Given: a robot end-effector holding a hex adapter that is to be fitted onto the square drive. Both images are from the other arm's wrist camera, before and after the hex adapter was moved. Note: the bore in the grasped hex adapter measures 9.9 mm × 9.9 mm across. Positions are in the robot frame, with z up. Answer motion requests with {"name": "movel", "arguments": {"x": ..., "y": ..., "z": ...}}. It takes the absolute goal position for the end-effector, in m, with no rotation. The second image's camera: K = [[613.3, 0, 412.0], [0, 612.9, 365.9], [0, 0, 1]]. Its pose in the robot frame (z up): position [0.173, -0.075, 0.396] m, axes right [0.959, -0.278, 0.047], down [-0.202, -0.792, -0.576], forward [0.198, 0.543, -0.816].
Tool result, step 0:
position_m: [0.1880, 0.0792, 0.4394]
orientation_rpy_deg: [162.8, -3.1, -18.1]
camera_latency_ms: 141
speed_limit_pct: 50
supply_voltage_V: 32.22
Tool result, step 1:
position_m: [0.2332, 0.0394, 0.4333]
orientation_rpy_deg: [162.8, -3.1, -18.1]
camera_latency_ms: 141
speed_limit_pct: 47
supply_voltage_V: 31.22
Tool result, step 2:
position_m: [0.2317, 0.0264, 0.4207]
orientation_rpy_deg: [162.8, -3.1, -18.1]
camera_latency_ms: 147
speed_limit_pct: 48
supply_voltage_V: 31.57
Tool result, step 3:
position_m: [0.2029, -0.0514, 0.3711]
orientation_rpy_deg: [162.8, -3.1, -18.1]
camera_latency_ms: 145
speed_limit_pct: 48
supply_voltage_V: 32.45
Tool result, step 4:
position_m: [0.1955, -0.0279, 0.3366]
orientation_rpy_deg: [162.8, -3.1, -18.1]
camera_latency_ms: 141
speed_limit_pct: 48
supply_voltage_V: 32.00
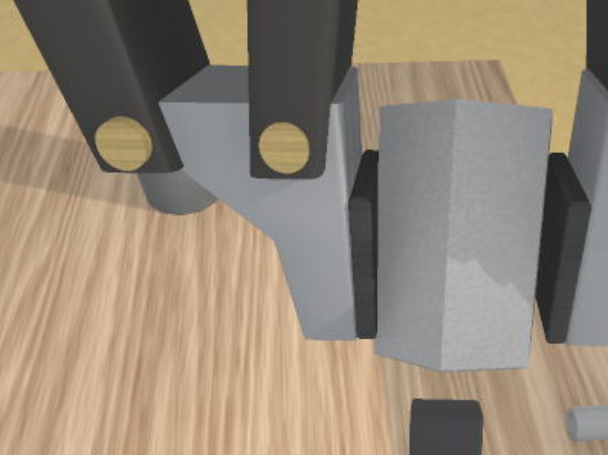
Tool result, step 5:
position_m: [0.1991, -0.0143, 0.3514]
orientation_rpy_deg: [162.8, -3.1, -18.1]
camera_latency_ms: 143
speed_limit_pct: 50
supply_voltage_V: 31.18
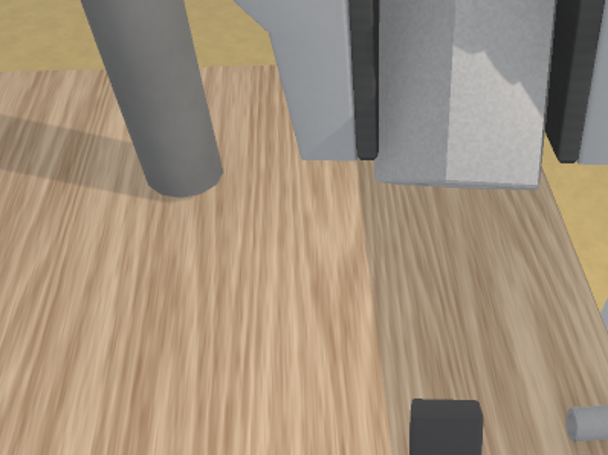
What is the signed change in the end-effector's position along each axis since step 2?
[-0.0326, -0.0407, -0.0693]
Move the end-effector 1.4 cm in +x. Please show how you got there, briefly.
Now at [0.1991, -0.0143, 0.3514]
Move by [0.0140, 0.0000, 0.0000]
x: 0.1991 + 0.0140 = 0.2131
y: -0.0143 + 0.0000 = -0.0143
z: 0.3514 + 0.0000 = 0.3514
Answer: {"name": "movel", "arguments": {"x": 0.2131, "y": -0.0143, "z": 0.3514}}
